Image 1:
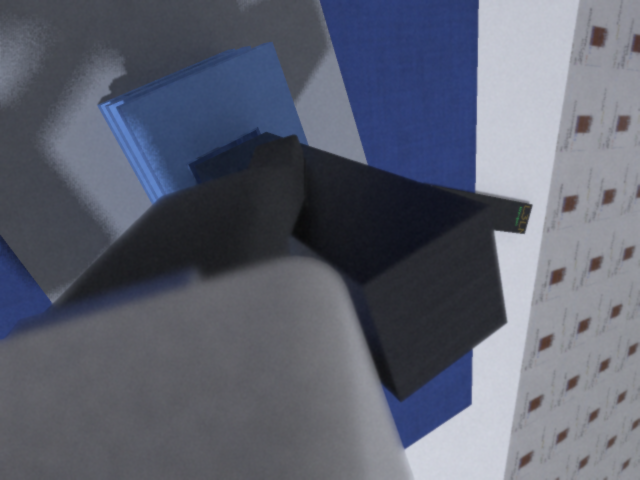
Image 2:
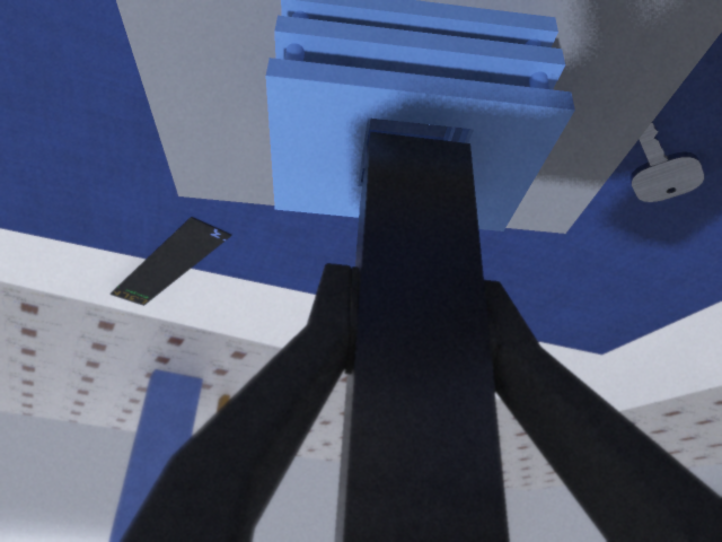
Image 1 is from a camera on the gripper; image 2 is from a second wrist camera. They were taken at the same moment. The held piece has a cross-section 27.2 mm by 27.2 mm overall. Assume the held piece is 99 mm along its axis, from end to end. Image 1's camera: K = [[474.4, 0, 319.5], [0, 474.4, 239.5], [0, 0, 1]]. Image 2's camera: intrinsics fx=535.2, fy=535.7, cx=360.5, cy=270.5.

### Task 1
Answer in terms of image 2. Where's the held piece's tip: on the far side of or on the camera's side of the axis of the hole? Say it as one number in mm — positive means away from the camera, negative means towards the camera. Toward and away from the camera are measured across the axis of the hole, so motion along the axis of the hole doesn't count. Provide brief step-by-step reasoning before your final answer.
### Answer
Image 2: tip at [411, 174], hole at [411, 159]
Image 1: tip at [246, 184], hole at [239, 181]
Let g be the gap along the axis, d the offset away from image 2's camera, and s the offset to the right in image 2
s ≈ 0.0 mm
In image 2 it looks 4.2 mm out along the axis: 0.75 g + 0.67 d = 4.2
In image 1 it looks 0.0 mm across the axis (down is positive): -0.83 d - 0.56 s = 0.0
Solving: g = 5.6 mm, d = 0.0 mm
=> 0.0
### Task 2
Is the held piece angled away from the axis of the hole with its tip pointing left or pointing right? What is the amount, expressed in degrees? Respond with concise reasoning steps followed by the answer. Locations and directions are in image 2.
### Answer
Tip at [411, 174]
50 mm back along its center line: [411, 324]
If it were straight, that would be at [411, 334]
The difference has a component of 0.2 px right
At about 4.22 px/mm, that's 0.2 / 4.22 = 0.0 mm
Its rear end leans asin(0.0 / 50) = 0° that way
=> 0°
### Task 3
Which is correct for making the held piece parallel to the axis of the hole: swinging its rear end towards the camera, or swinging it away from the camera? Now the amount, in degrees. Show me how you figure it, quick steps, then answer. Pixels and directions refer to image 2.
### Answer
Tip at [411, 174]
50 mm back along its center line: [411, 324]
If it were straight, that would be at [411, 334]
The difference has a component of 9.2 px towards the camera
At about 1.71 px/mm, that's 9.2 / 1.71 = 5.4 mm
Its rear end leans asin(5.4 / 50) = 6° that way, so its tip points away from the camera
=> away, 6°
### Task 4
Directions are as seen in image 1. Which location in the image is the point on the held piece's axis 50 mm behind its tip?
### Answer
[313, 225]
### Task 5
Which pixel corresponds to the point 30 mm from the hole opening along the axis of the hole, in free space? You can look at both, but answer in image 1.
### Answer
[280, 196]
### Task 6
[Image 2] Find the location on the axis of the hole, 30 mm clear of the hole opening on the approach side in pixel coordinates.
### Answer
[411, 245]
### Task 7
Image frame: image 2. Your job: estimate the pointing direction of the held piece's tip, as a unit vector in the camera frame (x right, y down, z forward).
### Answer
[0.05, -0.81, 0.59]
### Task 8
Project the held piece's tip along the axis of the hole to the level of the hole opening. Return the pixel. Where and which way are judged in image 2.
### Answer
[411, 159]
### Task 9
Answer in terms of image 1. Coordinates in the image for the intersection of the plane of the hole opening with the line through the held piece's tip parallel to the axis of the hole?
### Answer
[239, 181]
